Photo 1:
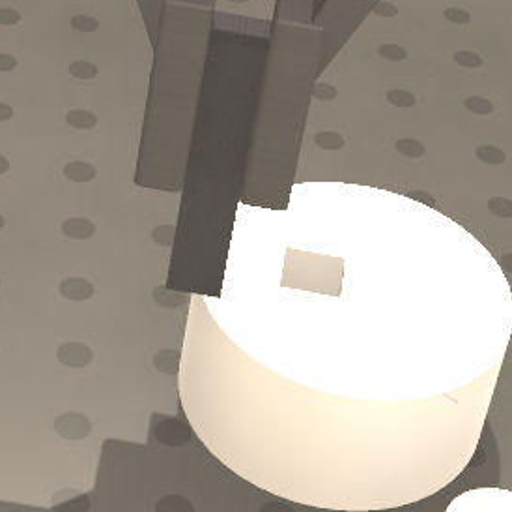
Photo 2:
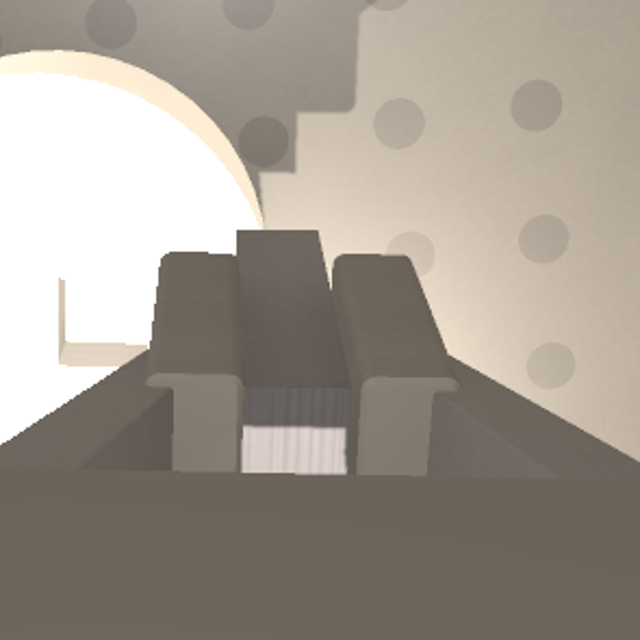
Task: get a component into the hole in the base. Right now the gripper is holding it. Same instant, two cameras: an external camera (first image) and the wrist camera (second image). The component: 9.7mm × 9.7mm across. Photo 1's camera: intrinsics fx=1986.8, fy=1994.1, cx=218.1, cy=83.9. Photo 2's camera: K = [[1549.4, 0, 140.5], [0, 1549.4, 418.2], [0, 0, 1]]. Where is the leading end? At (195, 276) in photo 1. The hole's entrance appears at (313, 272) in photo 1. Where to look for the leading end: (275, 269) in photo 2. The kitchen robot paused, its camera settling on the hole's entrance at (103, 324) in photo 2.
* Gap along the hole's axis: 0.5 mm
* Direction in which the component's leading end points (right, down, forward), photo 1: [-0.15, 0.84, 0.52]
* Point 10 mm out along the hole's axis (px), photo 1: (322, 229)
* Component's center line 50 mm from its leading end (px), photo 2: (294, 435)

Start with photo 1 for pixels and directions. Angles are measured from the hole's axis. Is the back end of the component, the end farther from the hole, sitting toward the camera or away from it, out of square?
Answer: Away from it

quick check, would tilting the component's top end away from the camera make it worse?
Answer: yes
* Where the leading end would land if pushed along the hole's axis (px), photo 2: (275, 268)

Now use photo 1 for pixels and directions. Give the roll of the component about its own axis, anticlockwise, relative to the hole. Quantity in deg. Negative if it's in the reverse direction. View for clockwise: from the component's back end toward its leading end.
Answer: 1
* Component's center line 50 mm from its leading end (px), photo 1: (239, 33)
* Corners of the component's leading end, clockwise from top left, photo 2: (235, 229), (318, 230), (314, 308), (234, 306)

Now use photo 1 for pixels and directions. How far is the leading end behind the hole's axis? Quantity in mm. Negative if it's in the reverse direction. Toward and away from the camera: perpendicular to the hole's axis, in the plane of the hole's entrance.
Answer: -8.1
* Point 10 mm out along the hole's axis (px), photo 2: (98, 346)
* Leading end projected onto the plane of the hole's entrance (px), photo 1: (195, 278)
